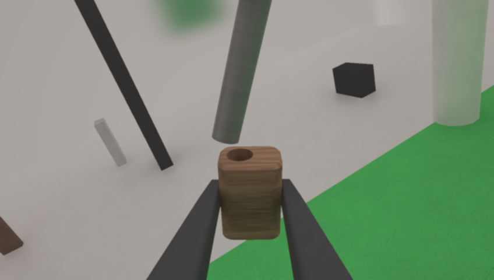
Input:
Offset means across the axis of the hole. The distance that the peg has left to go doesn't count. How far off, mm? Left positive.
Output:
6.1 mm
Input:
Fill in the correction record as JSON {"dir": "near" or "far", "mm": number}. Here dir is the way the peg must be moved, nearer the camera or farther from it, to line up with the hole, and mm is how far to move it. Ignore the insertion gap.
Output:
{"dir": "far", "mm": 2.6}
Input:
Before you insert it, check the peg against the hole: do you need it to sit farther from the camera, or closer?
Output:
Farther
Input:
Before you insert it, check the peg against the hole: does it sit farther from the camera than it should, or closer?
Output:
Closer
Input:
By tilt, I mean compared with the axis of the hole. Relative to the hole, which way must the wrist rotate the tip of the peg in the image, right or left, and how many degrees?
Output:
Right, 14.6 degrees
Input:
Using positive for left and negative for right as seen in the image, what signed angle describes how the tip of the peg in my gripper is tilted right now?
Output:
14.6°
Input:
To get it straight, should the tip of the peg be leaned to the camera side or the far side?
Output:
Lean it 4.1° to the far side.
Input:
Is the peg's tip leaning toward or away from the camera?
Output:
It's leaning toward the camera.
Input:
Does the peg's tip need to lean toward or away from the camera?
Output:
It needs to lean away from the camera.
